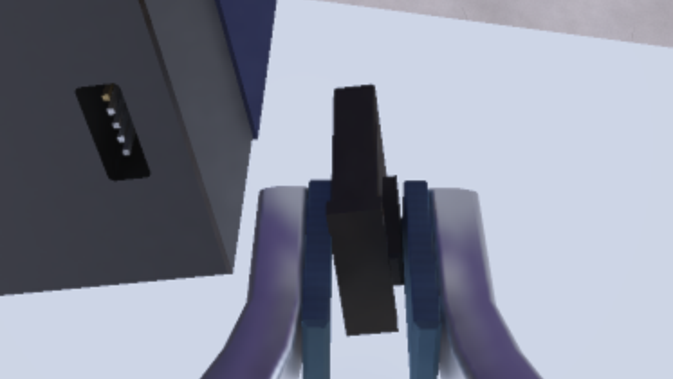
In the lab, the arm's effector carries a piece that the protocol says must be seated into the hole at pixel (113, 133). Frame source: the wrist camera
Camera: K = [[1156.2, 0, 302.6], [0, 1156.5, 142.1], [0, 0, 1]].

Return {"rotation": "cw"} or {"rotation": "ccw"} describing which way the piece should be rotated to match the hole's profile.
{"rotation": "ccw"}
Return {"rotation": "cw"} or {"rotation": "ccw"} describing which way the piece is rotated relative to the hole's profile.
{"rotation": "cw"}
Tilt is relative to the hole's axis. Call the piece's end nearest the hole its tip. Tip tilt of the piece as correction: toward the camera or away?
As correction, the tip should be tilted 6.9° toward the camera.
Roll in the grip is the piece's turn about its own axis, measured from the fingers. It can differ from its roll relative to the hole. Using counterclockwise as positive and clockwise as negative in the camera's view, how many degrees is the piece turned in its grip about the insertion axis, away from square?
+7.8°
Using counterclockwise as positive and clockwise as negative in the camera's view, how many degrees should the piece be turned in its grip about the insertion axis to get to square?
-7.8°
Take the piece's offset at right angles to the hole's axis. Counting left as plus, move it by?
27.0 mm
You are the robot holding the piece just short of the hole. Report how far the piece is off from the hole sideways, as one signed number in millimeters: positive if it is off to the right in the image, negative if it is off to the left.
+27.0 mm
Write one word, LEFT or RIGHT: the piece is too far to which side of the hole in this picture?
RIGHT
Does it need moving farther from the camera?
Yes.
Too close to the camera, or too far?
Too close.
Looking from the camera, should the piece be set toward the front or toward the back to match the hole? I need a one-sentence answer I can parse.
It should be set toward the back.
